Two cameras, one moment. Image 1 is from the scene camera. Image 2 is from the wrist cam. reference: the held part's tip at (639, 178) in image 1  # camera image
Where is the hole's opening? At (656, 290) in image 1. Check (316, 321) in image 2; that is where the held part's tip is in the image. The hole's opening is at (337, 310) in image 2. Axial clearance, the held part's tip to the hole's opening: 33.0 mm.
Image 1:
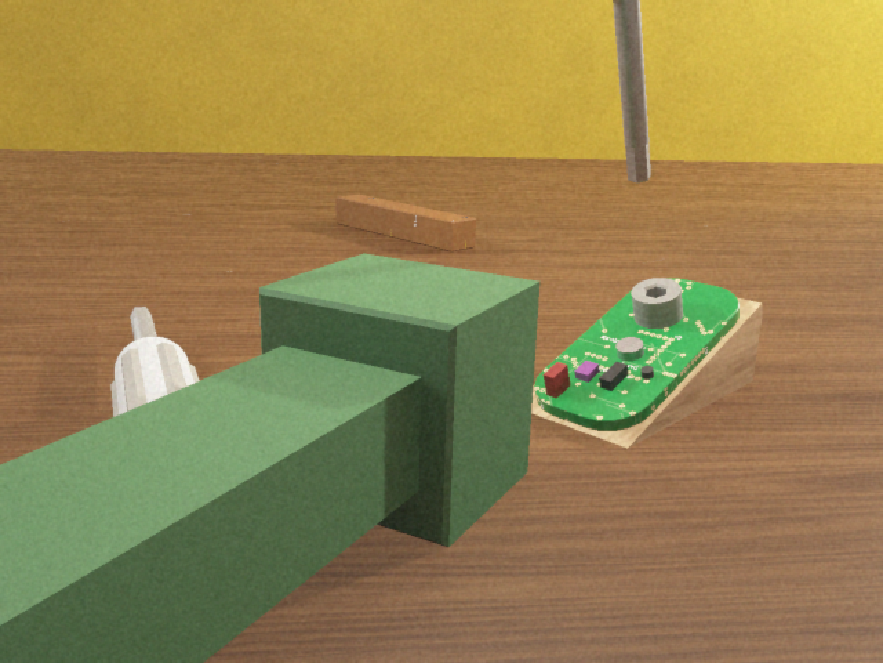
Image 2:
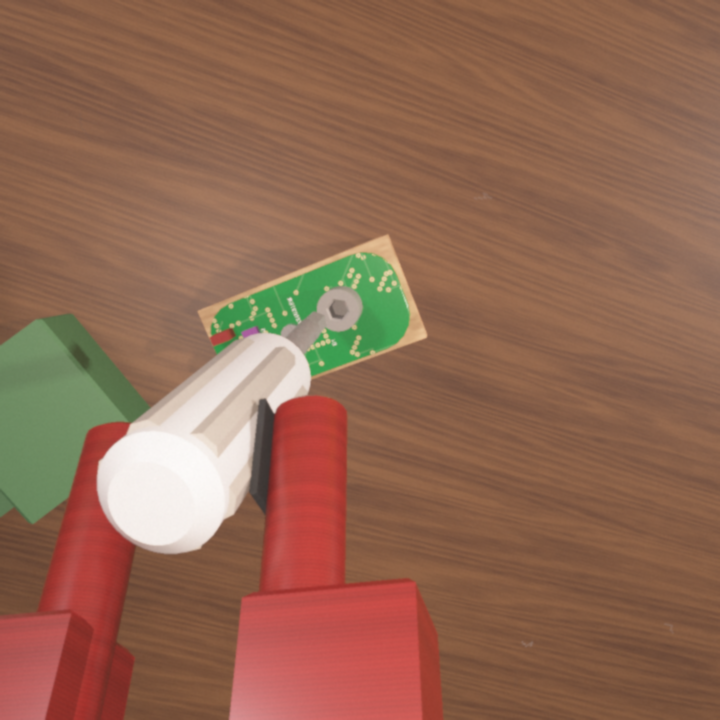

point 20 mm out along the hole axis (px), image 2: (326, 321)
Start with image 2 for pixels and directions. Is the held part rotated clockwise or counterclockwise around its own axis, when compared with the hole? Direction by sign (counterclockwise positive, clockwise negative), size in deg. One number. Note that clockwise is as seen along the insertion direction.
-12
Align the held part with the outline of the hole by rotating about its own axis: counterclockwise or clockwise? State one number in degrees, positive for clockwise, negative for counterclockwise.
-12
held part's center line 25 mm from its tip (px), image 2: (295, 344)
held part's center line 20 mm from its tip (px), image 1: (634, 104)
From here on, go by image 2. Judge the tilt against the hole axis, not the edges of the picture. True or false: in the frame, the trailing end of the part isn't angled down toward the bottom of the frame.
False
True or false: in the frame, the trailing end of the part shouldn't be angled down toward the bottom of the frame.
True
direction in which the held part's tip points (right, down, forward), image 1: [0.19, 0.81, 0.56]
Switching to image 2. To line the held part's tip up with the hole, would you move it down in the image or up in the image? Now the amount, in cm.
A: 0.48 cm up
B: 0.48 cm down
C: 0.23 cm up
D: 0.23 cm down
D
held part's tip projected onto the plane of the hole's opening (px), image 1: (650, 287)
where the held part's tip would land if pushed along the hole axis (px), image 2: (337, 303)
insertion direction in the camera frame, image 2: [0.14, -0.23, 0.96]
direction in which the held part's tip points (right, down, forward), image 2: [0.14, -0.27, 0.95]
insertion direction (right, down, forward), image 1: [0.21, 0.83, 0.52]
